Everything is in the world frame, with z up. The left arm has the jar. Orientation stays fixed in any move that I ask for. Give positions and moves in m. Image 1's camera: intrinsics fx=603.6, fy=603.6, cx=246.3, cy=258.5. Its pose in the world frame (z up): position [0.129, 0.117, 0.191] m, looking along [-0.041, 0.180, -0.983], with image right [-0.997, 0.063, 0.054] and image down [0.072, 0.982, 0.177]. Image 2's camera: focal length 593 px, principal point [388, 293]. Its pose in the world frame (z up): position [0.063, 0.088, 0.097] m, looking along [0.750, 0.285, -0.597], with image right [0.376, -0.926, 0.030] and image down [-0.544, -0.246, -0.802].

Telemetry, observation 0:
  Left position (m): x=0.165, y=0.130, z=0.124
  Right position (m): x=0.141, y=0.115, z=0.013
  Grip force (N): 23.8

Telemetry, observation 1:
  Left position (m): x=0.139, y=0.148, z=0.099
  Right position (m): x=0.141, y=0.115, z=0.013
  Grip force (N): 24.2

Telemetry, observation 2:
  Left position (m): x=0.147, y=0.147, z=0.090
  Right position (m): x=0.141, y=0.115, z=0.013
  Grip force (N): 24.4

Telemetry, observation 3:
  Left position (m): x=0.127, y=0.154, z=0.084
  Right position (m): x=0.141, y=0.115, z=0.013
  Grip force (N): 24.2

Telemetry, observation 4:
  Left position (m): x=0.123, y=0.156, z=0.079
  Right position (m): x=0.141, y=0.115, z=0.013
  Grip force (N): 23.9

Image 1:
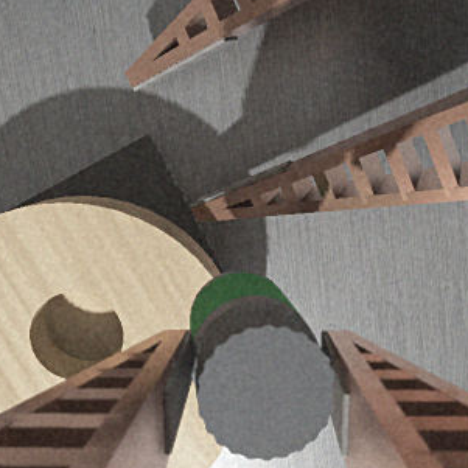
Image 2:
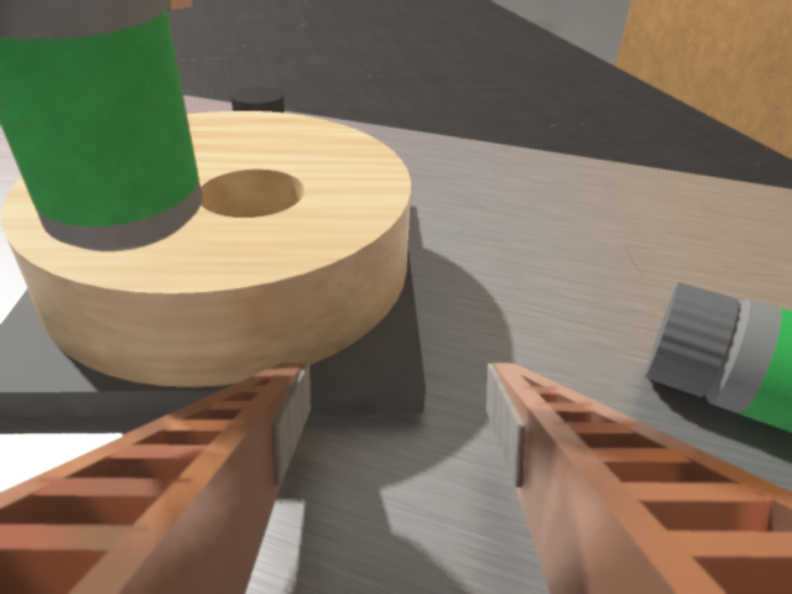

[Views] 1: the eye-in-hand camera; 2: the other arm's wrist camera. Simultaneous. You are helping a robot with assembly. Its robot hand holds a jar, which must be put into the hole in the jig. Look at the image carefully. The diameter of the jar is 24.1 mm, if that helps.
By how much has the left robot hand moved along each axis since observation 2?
x=-0.024, y=0.009, z=-0.011
